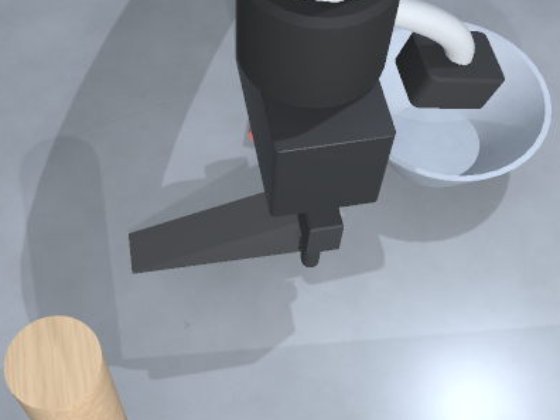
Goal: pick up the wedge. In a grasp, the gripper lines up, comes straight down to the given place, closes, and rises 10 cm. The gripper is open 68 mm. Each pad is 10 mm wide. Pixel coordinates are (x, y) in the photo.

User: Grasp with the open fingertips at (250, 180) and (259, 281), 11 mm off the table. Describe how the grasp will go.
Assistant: It's held firmly, and lifts cleanly.
